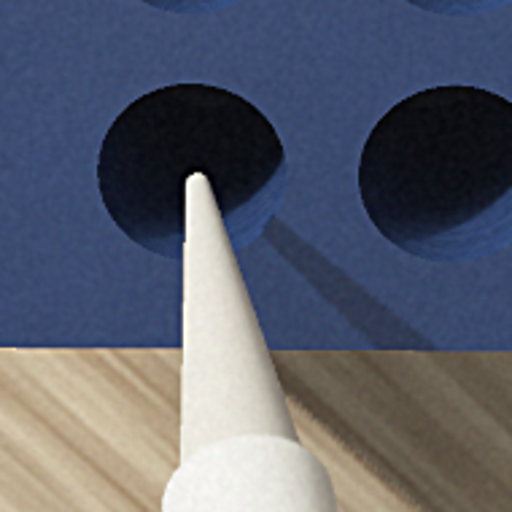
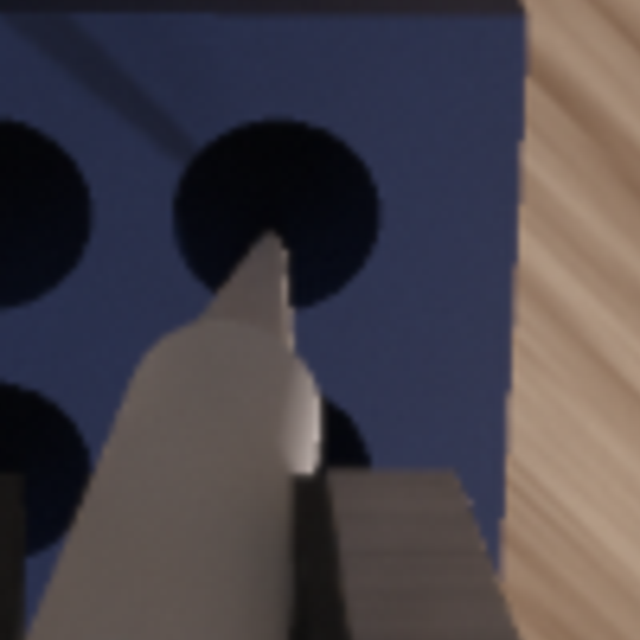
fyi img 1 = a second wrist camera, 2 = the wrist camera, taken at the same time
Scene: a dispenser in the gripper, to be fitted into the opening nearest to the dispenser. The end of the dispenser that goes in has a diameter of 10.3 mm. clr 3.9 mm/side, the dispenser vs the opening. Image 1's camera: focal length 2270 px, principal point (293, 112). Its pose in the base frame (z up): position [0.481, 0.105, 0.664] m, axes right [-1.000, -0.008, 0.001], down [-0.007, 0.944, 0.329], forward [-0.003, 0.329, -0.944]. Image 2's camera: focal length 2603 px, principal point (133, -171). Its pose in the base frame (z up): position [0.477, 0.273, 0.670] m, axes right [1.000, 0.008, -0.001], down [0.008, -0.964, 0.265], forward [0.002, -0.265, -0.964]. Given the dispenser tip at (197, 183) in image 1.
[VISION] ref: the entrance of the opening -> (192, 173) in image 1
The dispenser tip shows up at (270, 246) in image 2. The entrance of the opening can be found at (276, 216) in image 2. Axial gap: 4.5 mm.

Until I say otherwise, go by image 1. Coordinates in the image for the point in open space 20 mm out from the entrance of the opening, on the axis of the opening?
(182, 254)
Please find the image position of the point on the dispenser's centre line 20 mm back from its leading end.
(216, 304)
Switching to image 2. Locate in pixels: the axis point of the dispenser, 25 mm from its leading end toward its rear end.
(248, 326)
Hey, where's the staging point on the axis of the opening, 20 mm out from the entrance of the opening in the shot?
(289, 320)
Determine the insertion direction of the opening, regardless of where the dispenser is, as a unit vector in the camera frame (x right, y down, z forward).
[0.00, -0.27, 0.96]
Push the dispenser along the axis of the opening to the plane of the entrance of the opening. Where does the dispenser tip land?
(267, 224)
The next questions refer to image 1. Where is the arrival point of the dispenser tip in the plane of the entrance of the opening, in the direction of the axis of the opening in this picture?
(199, 166)
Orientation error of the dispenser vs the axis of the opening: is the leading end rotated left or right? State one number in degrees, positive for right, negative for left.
-8
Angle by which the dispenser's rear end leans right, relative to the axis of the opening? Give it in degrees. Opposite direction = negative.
8
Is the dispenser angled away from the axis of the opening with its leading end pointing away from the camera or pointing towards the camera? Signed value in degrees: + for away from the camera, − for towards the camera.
-10
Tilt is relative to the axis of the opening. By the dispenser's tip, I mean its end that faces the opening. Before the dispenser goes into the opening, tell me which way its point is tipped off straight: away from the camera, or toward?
Toward
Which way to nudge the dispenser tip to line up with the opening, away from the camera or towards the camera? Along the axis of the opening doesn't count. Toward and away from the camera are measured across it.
away
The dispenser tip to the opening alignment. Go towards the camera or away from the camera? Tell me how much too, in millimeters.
0.8 mm away
